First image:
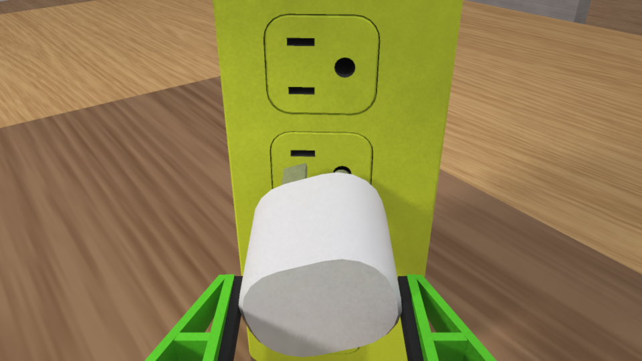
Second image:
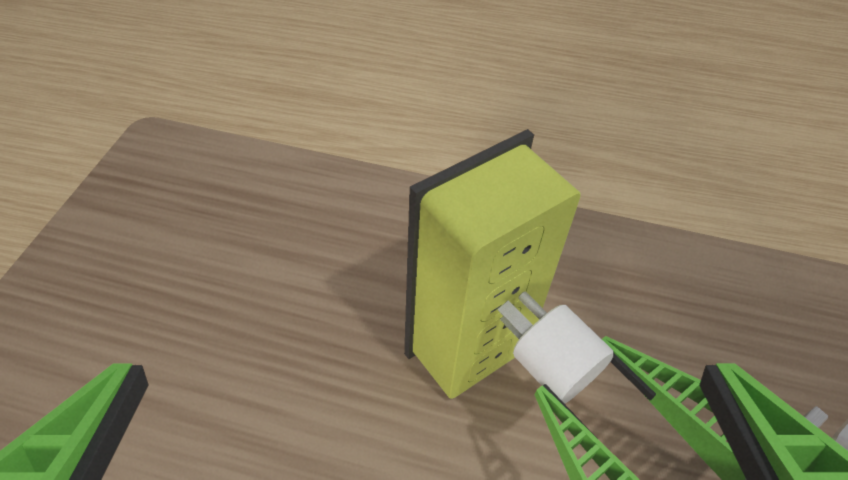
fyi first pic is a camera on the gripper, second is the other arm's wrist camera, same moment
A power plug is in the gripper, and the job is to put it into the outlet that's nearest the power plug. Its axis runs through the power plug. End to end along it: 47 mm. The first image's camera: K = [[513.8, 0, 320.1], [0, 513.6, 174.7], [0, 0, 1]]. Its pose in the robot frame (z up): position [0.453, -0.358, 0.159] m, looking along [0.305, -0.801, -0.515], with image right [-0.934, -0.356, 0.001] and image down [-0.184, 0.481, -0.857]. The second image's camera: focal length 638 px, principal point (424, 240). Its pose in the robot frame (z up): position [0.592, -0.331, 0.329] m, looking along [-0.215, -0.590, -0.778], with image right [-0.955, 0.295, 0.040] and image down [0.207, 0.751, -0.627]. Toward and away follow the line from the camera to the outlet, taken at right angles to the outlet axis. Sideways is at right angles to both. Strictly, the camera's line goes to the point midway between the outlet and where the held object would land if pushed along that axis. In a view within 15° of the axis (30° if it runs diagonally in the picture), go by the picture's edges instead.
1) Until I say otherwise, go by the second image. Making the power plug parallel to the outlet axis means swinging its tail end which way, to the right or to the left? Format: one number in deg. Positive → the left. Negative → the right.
1
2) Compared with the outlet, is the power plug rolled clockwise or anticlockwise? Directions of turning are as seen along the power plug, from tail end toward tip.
anticlockwise
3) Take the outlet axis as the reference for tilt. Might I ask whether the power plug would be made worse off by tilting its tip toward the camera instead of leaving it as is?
Yes
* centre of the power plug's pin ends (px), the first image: (320, 181)
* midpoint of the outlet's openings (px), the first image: (321, 173)
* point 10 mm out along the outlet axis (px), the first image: (319, 192)
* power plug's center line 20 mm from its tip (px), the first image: (320, 226)
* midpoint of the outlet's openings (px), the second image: (506, 296)
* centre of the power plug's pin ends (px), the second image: (512, 302)
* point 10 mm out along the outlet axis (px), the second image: (520, 311)
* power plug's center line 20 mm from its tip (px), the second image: (542, 333)
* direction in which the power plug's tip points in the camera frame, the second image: [-0.62, -0.64, 0.46]
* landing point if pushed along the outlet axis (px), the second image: (506, 296)
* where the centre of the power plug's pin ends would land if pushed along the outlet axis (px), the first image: (321, 173)
